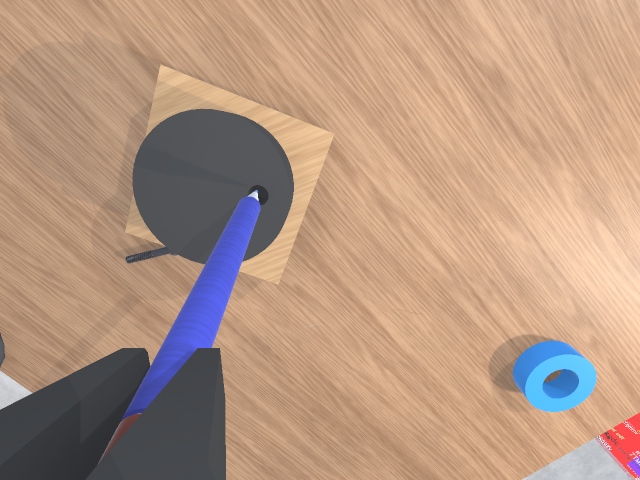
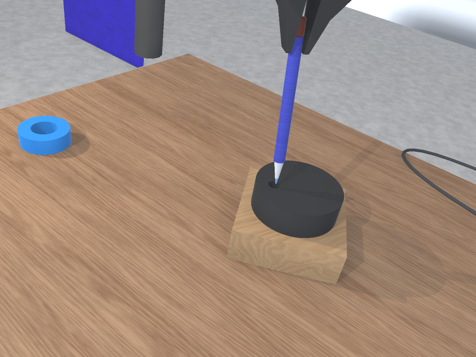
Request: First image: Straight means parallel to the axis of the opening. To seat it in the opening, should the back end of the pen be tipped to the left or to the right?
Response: left
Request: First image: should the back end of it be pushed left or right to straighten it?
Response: left
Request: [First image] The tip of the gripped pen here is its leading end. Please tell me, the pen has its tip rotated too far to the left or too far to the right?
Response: Too far to the left.
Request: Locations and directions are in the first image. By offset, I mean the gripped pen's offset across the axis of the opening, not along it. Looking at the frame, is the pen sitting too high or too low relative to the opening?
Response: Too high
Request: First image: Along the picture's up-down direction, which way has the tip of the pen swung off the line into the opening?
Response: Upward
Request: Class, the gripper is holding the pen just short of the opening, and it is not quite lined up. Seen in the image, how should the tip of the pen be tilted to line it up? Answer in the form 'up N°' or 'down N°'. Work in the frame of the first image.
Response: down 9°
